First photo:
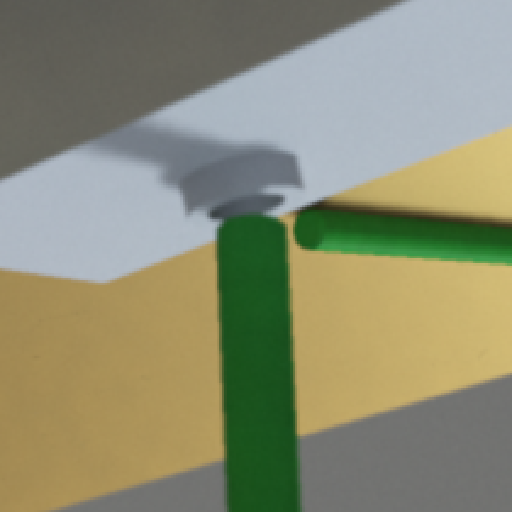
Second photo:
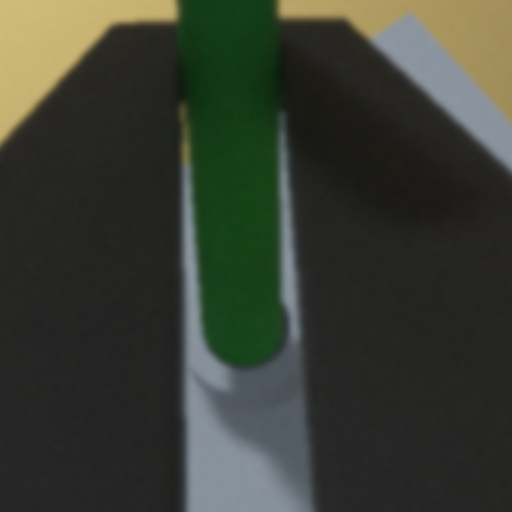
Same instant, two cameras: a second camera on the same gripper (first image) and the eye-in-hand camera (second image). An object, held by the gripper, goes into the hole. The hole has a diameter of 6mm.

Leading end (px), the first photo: (251, 222)
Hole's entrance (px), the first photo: (246, 207)
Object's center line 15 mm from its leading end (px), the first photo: (259, 417)
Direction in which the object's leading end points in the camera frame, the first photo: [-0.01, -0.97, 0.25]
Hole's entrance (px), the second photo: (246, 326)
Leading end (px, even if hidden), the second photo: (242, 329)
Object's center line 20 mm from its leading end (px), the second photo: (236, 196)
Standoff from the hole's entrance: 1.5 mm
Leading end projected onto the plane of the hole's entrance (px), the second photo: (246, 338)
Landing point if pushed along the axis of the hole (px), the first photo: (246, 204)

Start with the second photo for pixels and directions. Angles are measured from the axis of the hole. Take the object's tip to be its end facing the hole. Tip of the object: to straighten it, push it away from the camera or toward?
Toward

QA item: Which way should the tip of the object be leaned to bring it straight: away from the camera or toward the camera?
The tip should be leaned 6° toward the camera.

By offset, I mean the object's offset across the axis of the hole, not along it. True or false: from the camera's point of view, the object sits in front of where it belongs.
True
